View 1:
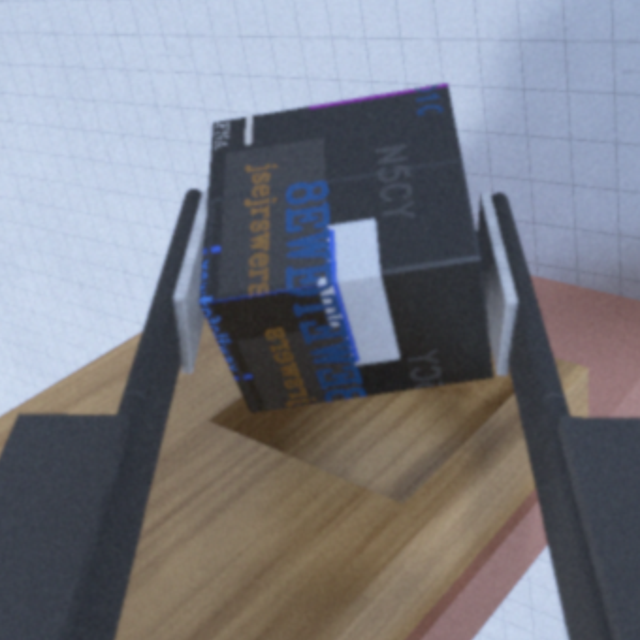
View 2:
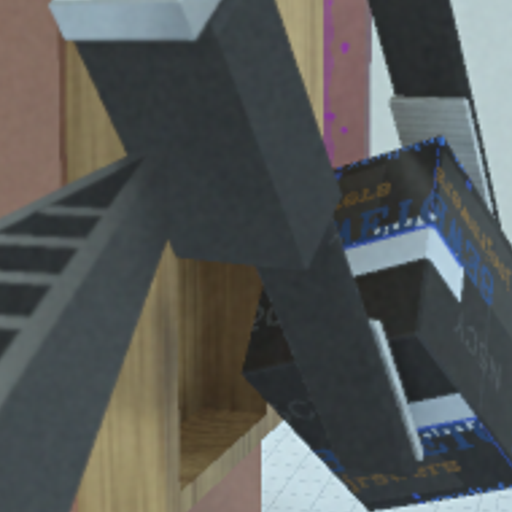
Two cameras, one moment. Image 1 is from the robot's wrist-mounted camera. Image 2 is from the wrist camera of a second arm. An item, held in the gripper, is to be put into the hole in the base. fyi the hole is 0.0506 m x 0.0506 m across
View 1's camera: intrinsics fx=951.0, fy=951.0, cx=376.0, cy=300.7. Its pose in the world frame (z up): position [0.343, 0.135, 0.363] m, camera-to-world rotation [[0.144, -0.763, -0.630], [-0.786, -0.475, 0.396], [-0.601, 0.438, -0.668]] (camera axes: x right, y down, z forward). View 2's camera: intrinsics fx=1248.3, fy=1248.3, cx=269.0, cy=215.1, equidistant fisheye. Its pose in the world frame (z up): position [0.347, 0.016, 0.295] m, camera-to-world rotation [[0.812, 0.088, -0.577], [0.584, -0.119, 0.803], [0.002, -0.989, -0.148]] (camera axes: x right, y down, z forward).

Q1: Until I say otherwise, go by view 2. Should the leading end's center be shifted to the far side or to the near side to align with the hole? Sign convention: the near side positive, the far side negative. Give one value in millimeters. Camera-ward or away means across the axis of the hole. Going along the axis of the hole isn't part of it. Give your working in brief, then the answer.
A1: View 2: leading end at (326, 348), hole at (226, 328)
View 1: leading end at (364, 304), hole at (376, 393)
Let g be the gap along the axis, d the offset away from view 2's camera, and s the offset downward in view 2
s ≈ 2.3 mm
In view 2 it looks 19.7 mm out along the axis: 0.94 g + 0.34 d = 19.7
In view 1 it looks -0.1 mm across the axis (right is positive): -0.56 d + 0.83 s = -0.1
Solving: g = 19.7 mm, d = 3.6 mm
So: 3.6

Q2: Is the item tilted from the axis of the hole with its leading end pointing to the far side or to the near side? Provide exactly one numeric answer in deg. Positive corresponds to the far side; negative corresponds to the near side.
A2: 14

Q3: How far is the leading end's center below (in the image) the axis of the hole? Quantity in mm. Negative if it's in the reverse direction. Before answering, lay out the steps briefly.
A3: Leading end at (326, 348), hole at (226, 328)
Gap along the axis ≈ 19.6 mm
Pushed straight in, it lands at (231, 340)
Its miss has a component of 11.6 px toward the bottom of the picture
Scale that way ≈ 5.04 px/mm
Offset = 11.6 / 5.04 = 2.3 mm
So: 2.3
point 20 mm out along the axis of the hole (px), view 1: (366, 312)
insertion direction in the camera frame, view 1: [0.10, 0.87, 0.48]
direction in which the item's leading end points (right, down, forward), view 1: [0.16, 0.64, 0.76]
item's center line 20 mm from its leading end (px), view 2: (418, 327)
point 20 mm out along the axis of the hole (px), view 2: (324, 336)
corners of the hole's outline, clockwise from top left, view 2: (176, 219), (267, 185), (267, 414), (180, 492)
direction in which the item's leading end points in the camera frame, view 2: [-0.84, 0.25, 0.49]
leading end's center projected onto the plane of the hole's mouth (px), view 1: (374, 382)

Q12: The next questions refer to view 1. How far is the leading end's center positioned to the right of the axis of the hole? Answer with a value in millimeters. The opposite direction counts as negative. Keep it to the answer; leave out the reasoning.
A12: -0.1

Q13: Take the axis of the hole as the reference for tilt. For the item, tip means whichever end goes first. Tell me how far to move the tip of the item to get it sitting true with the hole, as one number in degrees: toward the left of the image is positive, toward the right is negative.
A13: 5°

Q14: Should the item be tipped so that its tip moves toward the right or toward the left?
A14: Its tip should move toward the left.
